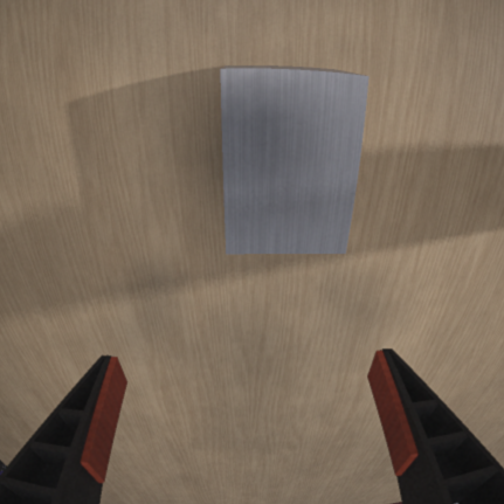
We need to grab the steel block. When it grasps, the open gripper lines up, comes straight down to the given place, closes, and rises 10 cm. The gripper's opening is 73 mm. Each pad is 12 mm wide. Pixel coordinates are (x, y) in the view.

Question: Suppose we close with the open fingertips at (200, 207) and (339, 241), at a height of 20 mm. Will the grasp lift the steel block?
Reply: No.
